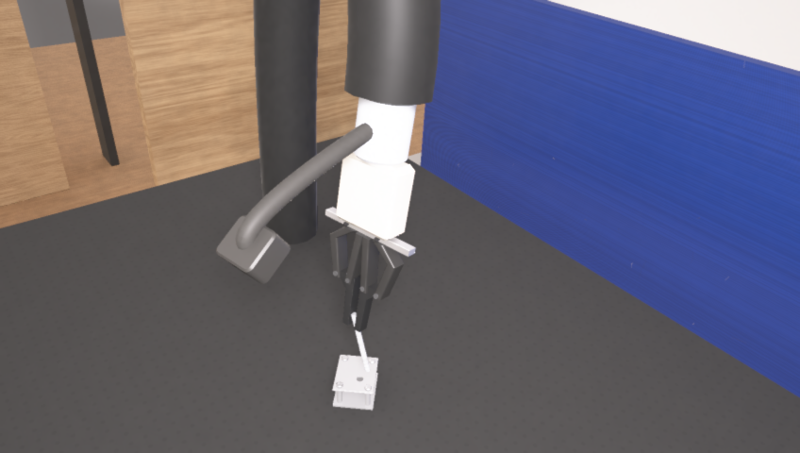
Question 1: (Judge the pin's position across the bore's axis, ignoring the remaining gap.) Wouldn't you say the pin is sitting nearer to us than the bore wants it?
No
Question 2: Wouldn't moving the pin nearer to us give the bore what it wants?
Yes
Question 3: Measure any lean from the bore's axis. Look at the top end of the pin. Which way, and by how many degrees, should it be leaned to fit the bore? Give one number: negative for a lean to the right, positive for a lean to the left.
-13°
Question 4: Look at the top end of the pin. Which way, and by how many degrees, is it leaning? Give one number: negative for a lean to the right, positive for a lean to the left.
+13°
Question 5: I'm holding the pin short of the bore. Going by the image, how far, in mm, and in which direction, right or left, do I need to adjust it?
7 mm, left
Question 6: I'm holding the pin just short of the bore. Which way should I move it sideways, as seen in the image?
Left.
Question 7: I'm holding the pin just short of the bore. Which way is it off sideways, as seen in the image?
Right.
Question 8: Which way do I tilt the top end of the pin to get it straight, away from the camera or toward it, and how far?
Toward the camera, 12 degrees
